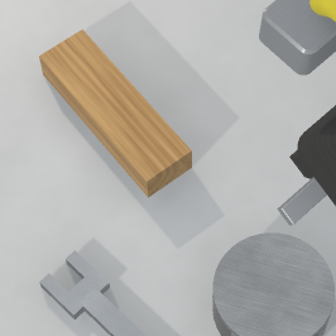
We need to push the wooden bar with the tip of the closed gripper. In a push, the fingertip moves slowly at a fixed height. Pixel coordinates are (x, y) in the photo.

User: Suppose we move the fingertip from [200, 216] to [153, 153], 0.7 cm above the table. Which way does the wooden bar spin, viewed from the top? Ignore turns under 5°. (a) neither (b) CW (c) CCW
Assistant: a
